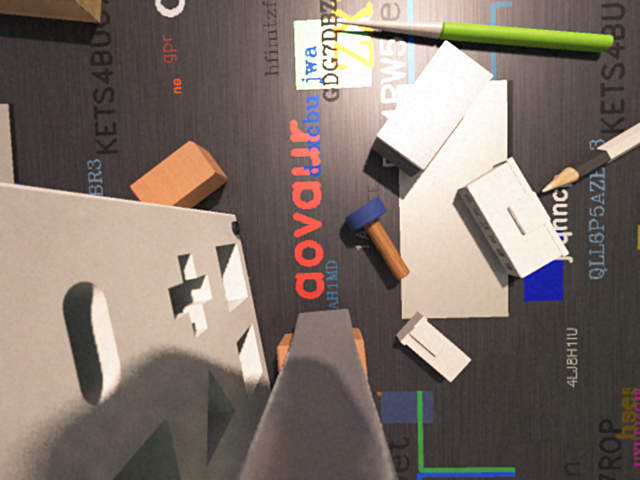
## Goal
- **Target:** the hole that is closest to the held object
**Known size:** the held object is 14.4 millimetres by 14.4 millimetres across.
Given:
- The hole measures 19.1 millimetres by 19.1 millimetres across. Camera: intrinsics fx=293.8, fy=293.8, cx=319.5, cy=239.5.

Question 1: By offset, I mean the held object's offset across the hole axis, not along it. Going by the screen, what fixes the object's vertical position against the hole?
Bring it higher
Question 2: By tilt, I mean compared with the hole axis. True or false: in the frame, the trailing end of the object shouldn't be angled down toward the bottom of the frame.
True
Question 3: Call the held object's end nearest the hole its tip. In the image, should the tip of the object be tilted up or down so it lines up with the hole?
down
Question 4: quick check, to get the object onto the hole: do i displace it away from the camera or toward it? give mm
toward the camera, 1.8 mm
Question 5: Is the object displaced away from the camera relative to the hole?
Yes
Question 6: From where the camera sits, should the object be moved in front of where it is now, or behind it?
in front
